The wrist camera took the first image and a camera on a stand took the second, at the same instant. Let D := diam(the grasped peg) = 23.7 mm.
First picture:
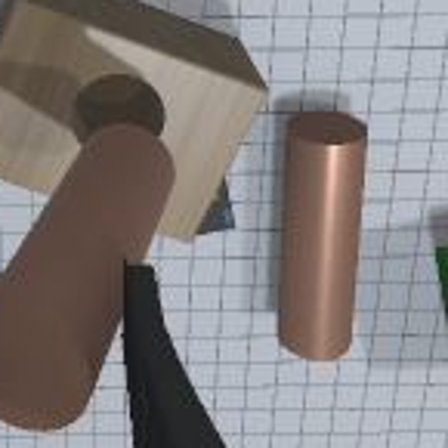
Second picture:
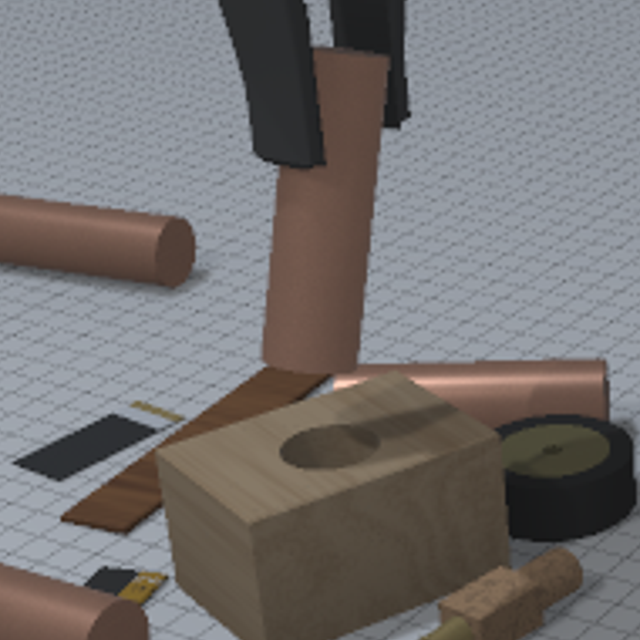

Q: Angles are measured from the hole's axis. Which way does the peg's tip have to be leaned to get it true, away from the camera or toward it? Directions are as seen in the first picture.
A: Toward
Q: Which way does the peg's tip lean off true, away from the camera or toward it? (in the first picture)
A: Away
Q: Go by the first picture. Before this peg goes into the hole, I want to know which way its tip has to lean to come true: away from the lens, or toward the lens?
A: Toward the lens
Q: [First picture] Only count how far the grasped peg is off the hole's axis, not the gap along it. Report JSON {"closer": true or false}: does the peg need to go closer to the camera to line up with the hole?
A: {"closer": true}
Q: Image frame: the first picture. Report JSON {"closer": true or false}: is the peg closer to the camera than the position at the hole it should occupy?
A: {"closer": false}
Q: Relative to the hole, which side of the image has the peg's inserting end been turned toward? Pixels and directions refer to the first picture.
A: Right
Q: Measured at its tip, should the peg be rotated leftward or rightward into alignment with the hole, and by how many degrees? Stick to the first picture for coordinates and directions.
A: Leftward, 17°
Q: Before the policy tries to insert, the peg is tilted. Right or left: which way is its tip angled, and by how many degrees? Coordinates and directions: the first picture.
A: Right, 17 degrees
